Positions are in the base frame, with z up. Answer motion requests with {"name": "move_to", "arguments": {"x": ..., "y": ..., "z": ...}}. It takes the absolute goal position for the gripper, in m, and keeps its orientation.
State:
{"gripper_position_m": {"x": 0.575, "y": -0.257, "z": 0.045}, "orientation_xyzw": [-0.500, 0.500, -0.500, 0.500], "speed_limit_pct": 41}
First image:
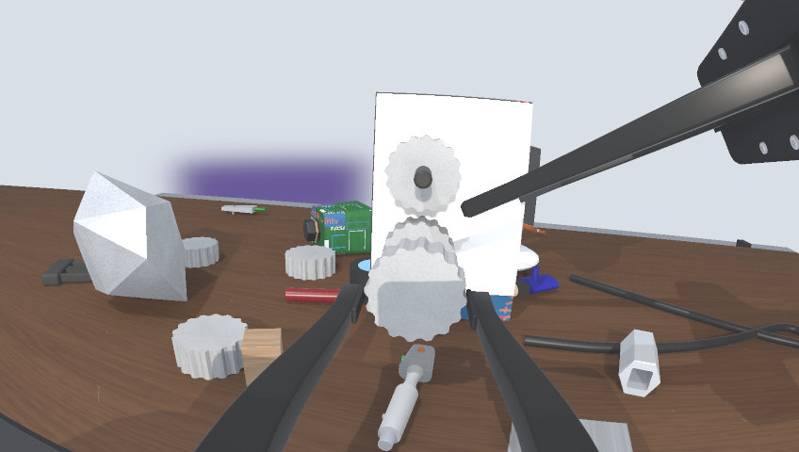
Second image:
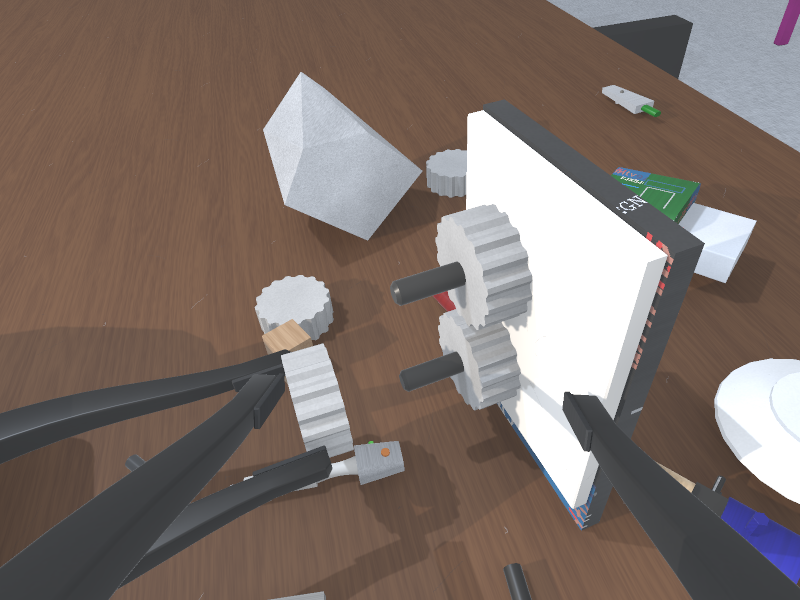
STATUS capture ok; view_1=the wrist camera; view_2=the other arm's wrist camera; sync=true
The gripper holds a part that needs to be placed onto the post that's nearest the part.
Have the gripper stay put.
{"name": "move_to", "arguments": {"x": 0.575, "y": -0.257, "z": 0.045}}
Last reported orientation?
[-0.500, 0.500, -0.500, 0.500]
